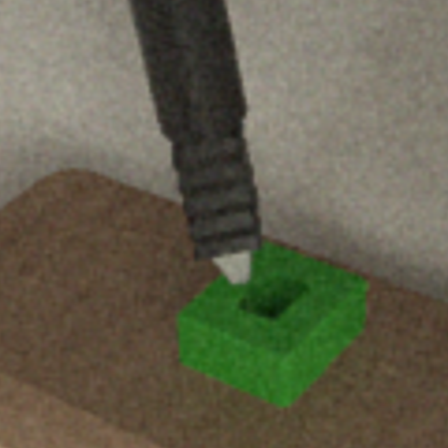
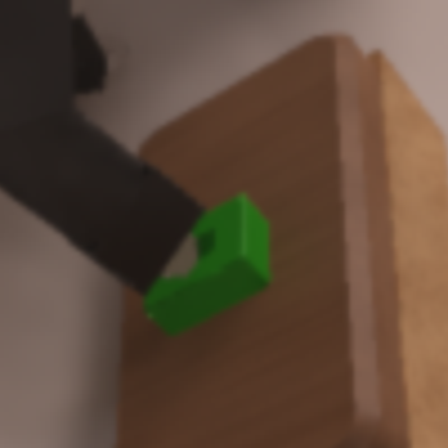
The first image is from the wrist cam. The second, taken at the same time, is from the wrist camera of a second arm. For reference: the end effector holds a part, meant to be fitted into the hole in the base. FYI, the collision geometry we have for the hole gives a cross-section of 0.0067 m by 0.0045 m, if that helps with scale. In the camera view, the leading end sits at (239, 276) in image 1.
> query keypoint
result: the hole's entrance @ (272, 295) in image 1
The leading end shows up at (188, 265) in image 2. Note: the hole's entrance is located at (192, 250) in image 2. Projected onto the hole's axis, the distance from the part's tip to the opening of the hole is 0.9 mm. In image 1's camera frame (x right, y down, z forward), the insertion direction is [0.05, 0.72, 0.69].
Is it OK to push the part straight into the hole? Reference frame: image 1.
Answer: Not yet. Tilt the part's back end 10 degrees right and 9 degrees closer to the camera, pivoting on its leading end. Turn it 37 degrees clockwise, as seen from its back end. Move the part 3 mm right and 2 mm closer to the camera. Then guide it straight in.
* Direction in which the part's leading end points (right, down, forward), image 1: [0.23, 0.80, 0.56]
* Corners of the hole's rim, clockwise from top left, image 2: (170, 251), (215, 226), (215, 250), (169, 274)
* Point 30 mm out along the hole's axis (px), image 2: (44, 87)
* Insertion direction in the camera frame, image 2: [0.66, 0.54, 0.53]
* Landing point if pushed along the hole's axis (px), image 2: (193, 269)
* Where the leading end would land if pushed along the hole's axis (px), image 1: (239, 283)
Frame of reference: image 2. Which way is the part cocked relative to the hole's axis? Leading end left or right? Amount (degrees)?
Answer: Right, 7 degrees
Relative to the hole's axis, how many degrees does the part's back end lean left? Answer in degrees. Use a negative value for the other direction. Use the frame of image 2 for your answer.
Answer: +7
